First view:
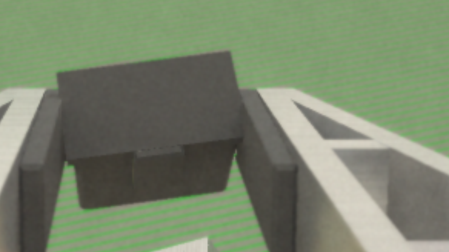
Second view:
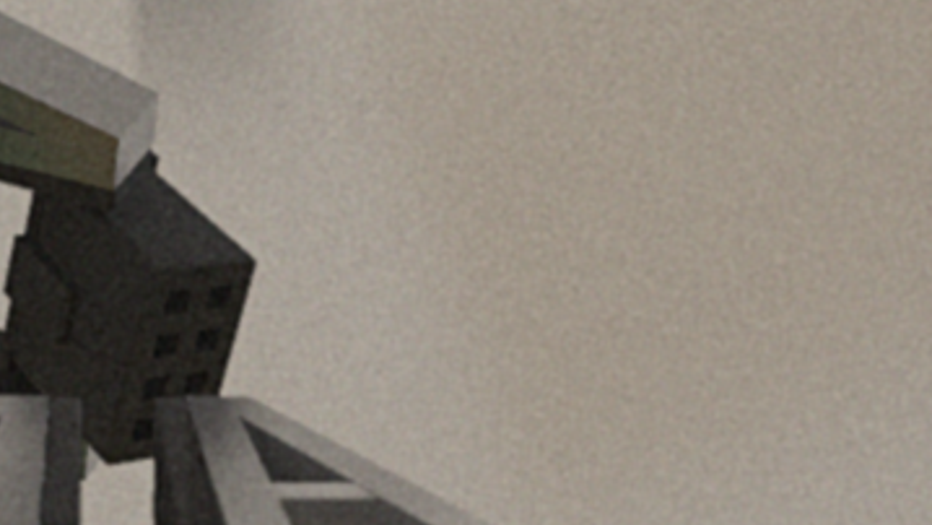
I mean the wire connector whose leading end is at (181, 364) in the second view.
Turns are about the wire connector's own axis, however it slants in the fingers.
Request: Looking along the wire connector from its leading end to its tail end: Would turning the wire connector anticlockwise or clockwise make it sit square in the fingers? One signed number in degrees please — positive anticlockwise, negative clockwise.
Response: 8
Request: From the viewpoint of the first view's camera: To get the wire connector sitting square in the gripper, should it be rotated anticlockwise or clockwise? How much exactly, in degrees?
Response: Clockwise, 8 degrees
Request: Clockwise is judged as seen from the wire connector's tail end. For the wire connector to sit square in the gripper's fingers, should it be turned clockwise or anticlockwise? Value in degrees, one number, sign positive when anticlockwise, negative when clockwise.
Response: -8
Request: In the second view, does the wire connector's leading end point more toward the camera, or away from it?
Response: Toward
